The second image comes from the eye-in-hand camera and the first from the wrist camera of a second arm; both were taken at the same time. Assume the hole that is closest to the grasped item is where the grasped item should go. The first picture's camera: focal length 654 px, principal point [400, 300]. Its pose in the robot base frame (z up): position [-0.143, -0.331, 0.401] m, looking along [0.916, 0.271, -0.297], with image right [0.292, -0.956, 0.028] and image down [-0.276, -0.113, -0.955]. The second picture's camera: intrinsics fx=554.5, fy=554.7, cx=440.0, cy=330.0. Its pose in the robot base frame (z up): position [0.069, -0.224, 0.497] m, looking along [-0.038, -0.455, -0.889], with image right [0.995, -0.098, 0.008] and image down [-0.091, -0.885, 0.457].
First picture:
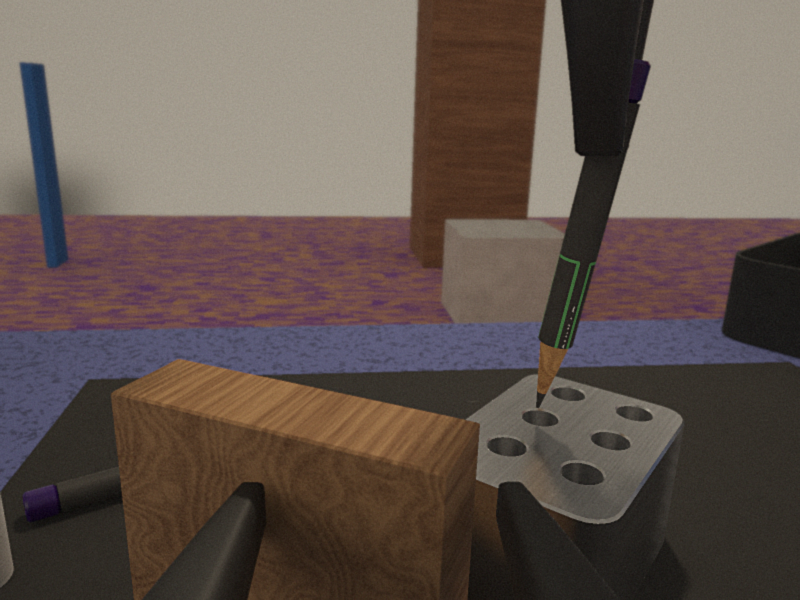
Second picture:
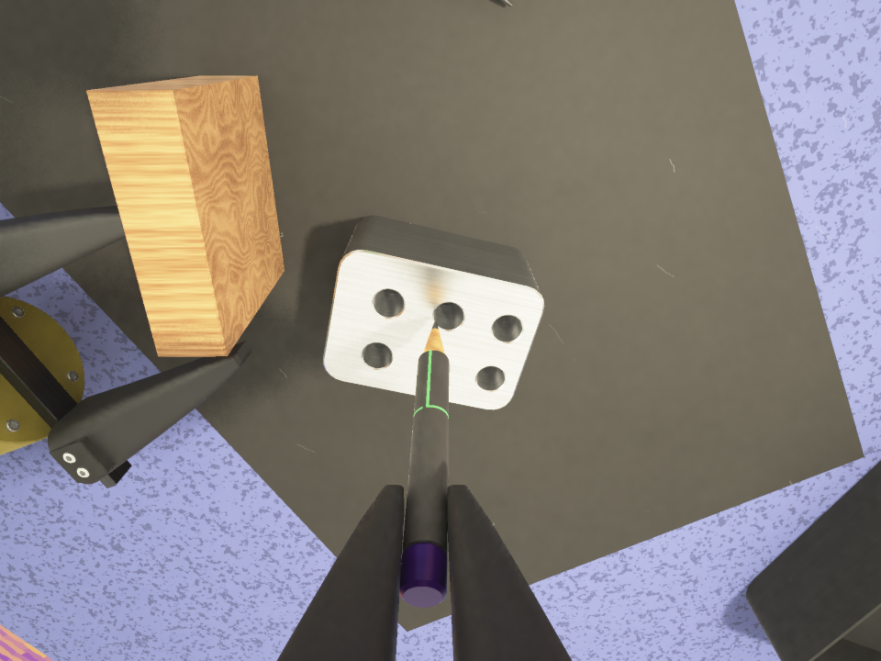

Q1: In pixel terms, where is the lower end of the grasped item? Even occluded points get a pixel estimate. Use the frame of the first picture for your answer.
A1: [537, 407]
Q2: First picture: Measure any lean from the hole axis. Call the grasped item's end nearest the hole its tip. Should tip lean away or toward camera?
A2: toward
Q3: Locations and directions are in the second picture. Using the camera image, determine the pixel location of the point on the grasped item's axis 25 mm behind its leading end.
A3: [433, 363]
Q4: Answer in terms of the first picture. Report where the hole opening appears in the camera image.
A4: [540, 417]
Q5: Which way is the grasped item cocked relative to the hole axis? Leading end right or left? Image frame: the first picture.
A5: left
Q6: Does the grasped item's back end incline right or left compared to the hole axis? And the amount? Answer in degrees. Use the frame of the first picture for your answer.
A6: 8 degrees right
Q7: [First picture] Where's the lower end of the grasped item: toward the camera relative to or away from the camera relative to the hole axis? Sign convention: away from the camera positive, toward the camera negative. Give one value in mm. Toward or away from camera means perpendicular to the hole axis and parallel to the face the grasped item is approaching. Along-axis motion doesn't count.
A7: -5.2
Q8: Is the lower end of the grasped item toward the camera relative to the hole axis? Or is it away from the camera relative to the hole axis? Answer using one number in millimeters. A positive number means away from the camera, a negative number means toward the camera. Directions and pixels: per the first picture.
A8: -5.2
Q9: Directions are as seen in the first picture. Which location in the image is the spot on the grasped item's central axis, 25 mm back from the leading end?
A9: [555, 340]
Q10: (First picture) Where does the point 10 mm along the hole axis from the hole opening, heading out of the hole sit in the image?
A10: [542, 390]
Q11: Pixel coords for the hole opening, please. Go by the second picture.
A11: [448, 316]
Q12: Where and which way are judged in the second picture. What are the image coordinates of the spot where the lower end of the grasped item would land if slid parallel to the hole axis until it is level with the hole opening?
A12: [435, 316]
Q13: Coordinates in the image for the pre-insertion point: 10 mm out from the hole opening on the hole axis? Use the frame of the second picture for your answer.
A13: [449, 328]
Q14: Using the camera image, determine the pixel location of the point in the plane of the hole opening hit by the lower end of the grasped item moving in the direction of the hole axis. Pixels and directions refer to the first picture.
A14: [536, 423]
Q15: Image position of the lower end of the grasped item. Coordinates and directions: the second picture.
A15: [435, 322]
